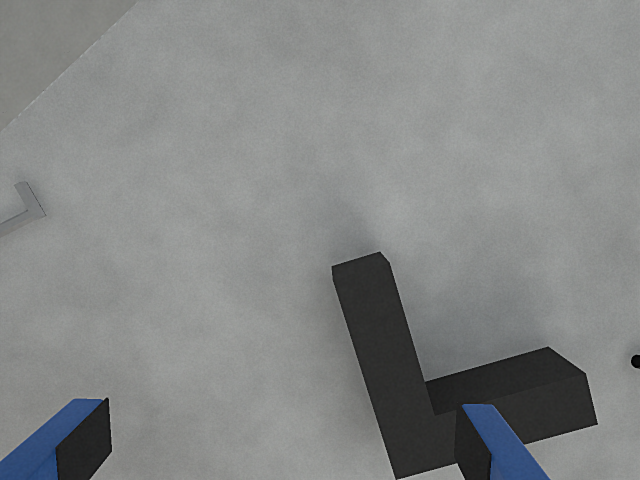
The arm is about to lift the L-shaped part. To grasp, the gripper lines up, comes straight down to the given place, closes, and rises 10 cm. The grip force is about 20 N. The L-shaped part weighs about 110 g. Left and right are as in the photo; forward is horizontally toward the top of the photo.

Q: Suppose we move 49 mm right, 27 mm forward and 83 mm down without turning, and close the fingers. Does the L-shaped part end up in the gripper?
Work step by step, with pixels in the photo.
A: Open fingertips: [307, 262] and [505, 264]
Their height above the table: 13 mm
Way in: clear.
The fingers overlap it by 16 mm from their tips.
Width at the pads: 25 mm
Once gripped, the pads press on it head-on.
Weight: about 110 g
Center of mass: [434, 378], 63 mm horizontally from the middle of where it's gripped
The pads can hold that.
Answer: Yes.
